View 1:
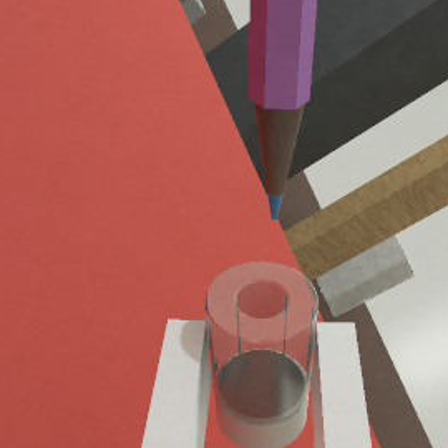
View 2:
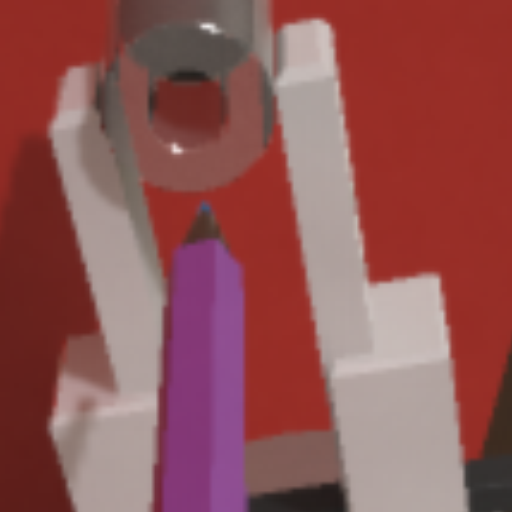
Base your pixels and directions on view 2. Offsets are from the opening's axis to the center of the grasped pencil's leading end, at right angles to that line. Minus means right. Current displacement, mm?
-2 mm
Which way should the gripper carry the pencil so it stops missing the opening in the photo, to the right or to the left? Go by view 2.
It should carry it to the left.
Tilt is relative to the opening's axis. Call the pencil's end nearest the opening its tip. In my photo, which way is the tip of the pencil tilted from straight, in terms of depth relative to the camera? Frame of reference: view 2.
Away from the camera
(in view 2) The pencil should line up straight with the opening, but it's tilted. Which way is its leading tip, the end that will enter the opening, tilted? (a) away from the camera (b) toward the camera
a
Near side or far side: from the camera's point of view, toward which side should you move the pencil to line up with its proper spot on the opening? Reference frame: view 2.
Near side
